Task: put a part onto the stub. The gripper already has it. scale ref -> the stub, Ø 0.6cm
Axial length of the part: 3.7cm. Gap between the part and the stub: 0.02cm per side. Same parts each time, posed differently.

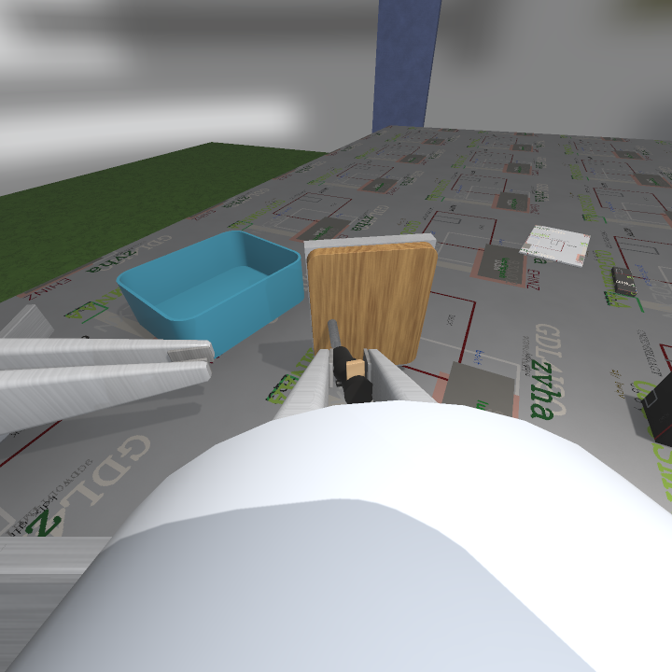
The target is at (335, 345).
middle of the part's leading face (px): (339, 355)
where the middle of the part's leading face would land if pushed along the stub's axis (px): (336, 338)

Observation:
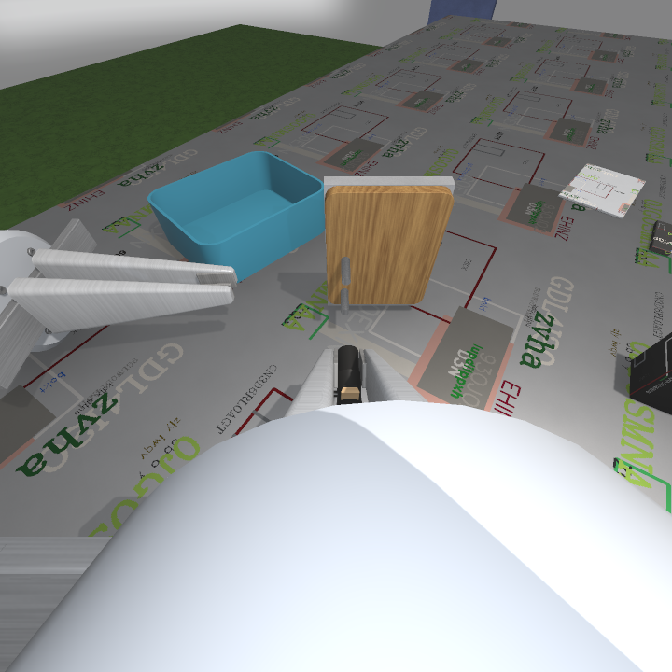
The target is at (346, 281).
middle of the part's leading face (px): (347, 350)
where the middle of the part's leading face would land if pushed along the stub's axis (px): (346, 281)

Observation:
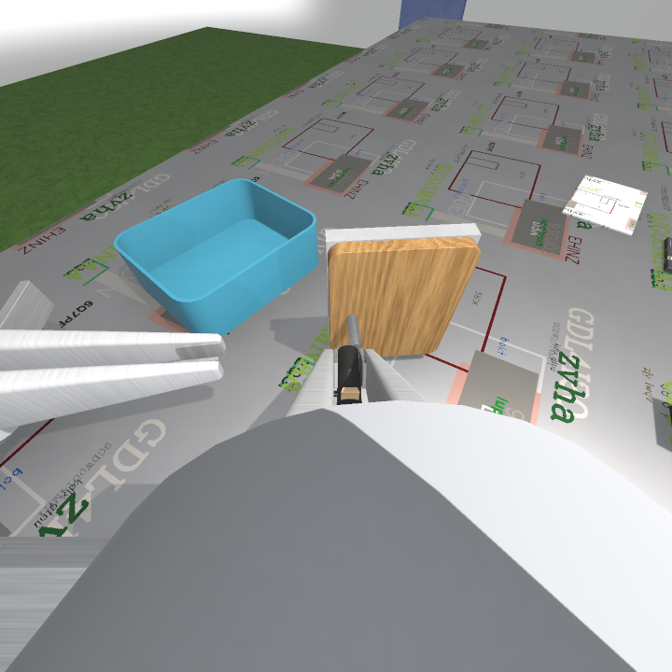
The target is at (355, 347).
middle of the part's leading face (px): (347, 350)
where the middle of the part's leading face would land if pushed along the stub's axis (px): (347, 348)

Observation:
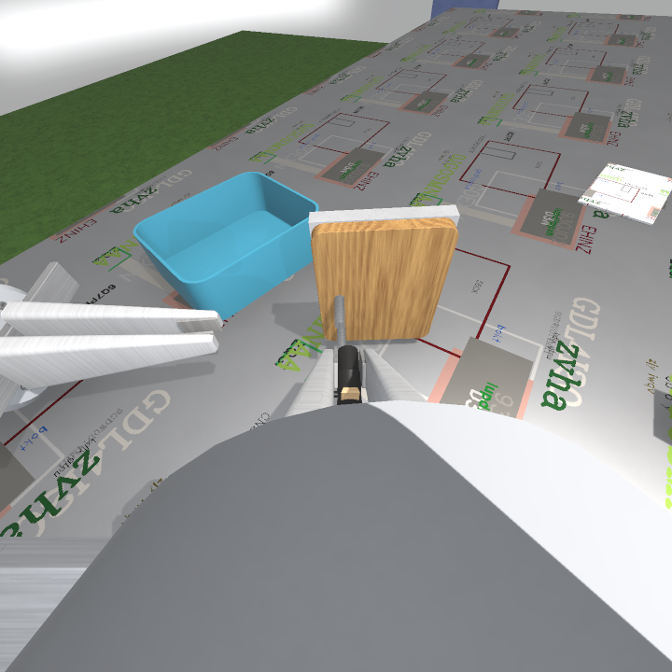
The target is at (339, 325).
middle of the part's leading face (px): (347, 350)
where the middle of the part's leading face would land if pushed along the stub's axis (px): (347, 325)

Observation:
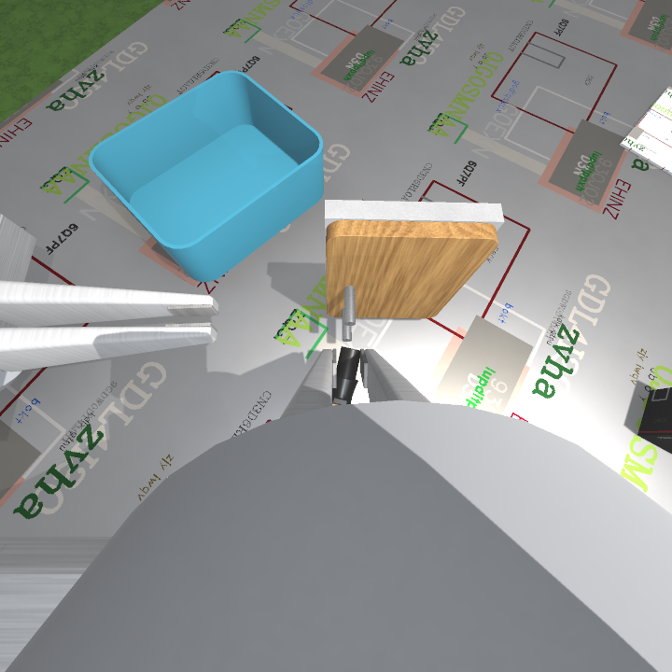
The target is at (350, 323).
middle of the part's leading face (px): (351, 348)
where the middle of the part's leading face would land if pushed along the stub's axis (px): (351, 326)

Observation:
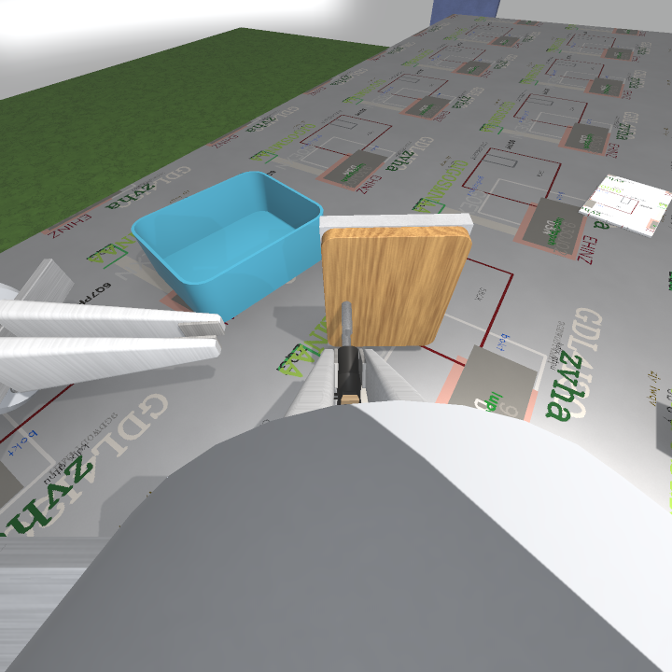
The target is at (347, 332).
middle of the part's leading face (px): (347, 349)
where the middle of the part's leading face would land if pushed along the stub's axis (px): (347, 332)

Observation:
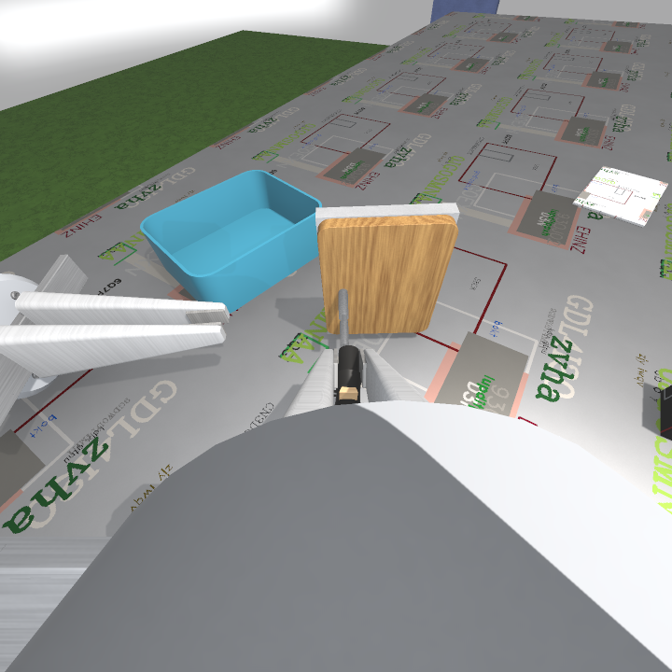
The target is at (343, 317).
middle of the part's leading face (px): (348, 350)
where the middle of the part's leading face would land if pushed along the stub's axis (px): (347, 314)

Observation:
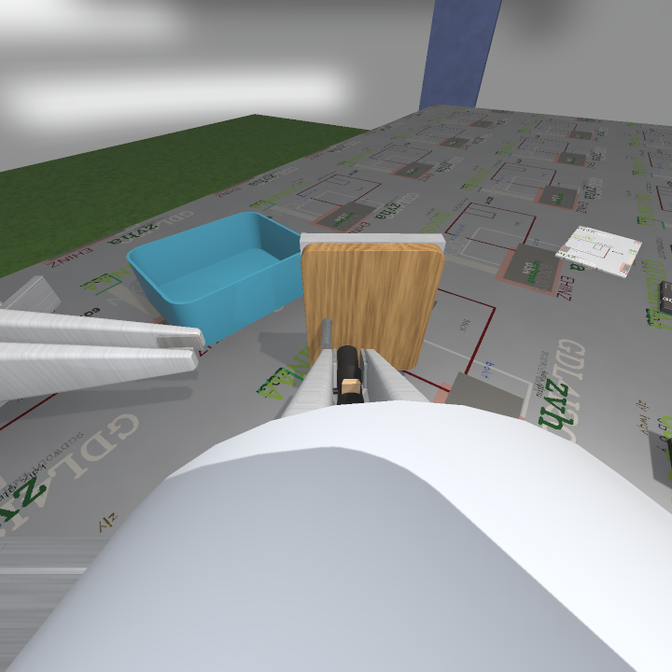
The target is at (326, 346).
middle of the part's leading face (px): (347, 351)
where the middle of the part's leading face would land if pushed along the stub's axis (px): (346, 345)
